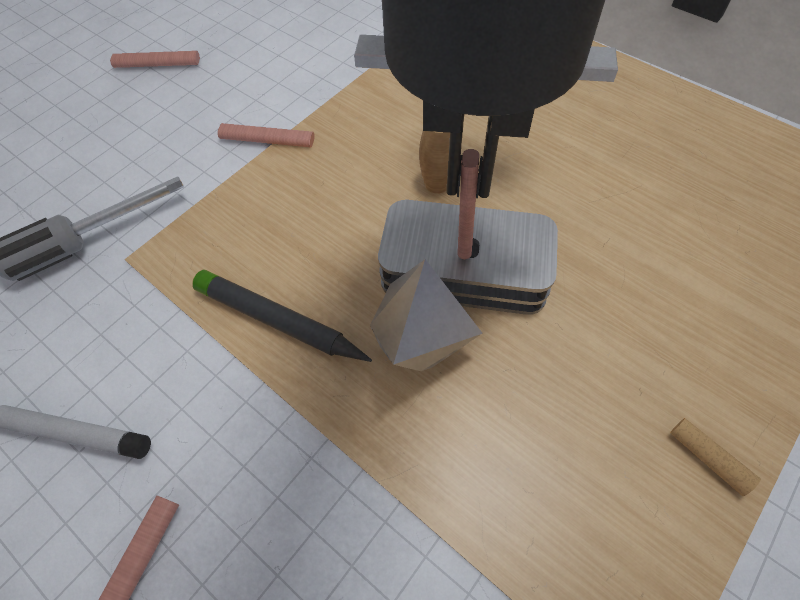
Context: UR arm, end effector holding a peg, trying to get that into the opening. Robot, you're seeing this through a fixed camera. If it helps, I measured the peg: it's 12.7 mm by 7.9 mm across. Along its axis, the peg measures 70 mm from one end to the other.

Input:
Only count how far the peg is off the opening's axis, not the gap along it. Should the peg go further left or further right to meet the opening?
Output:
right

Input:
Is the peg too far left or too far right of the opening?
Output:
left

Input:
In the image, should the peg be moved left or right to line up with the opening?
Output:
Right

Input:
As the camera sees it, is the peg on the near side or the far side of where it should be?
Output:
the near side

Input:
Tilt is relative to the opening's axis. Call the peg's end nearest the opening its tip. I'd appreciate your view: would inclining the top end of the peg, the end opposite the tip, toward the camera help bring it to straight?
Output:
Yes

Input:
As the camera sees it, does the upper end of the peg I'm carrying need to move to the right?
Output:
Yes

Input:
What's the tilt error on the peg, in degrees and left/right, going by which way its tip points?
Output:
2.2° right
